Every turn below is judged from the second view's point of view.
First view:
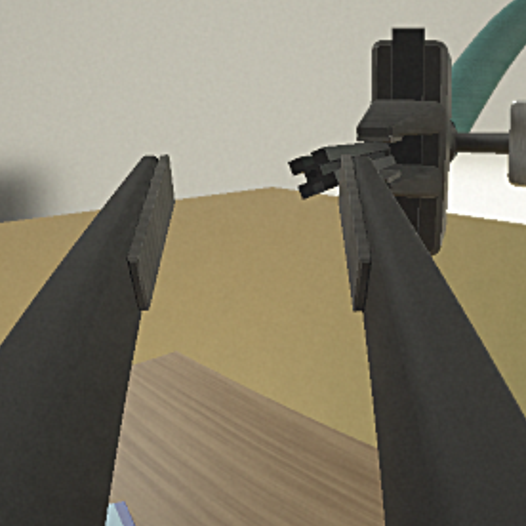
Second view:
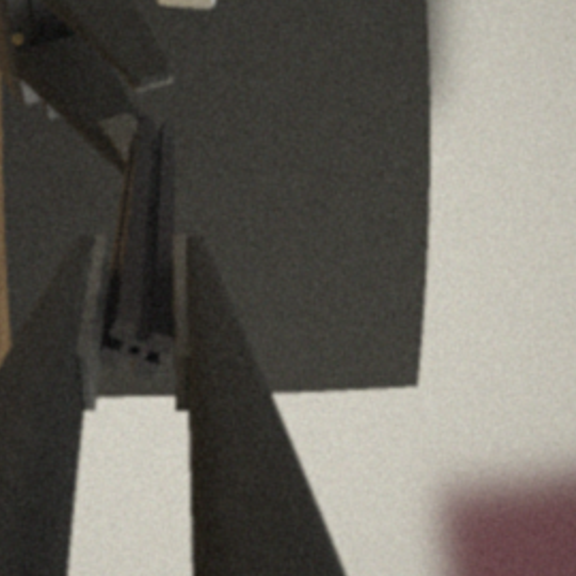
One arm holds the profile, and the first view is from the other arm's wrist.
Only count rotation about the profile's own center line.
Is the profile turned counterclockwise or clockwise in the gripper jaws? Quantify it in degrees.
24° clockwise

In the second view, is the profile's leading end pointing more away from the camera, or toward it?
Away

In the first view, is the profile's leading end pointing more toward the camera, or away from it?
Toward

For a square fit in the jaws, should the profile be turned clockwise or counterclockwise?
Counterclockwise
